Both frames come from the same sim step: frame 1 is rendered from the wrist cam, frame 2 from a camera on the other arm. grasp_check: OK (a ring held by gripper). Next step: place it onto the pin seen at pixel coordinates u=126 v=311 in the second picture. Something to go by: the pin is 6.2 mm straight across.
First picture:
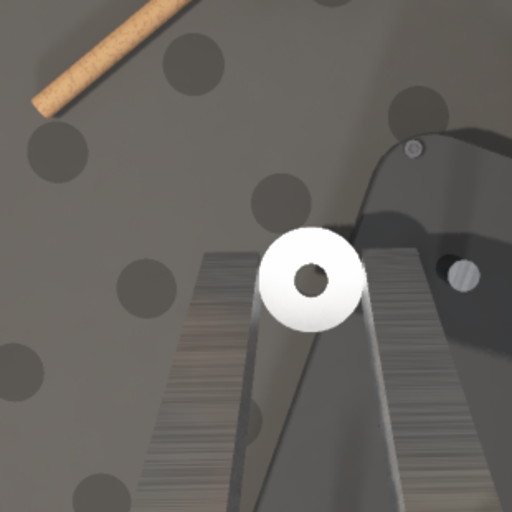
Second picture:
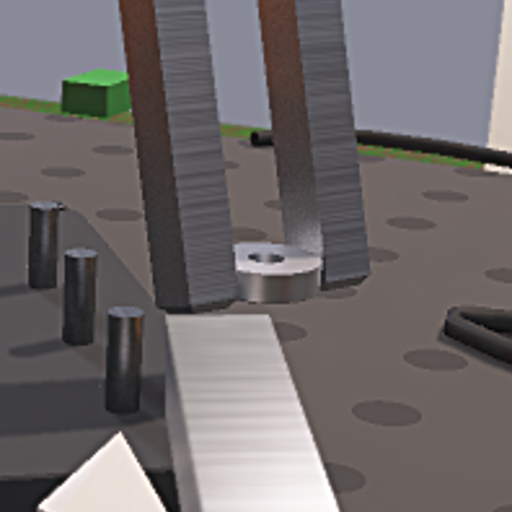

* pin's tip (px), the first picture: [463, 275]
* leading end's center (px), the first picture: [311, 277]
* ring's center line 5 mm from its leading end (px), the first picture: [311, 280]
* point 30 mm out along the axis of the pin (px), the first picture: [495, 292]
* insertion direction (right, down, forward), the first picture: [-0.01, -0.10, 0.99]
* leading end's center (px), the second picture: [264, 287]
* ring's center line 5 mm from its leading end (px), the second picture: [266, 260]
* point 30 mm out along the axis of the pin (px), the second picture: [133, 137]
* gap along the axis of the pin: 0.1 mm
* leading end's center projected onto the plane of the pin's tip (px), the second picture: [264, 288]
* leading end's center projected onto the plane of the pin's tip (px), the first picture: [311, 277]
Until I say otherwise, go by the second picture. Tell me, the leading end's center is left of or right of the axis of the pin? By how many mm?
right, 23.8 mm
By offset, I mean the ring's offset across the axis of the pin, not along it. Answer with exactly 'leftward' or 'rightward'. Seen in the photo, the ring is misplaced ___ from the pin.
rightward
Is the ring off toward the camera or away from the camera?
away from the camera
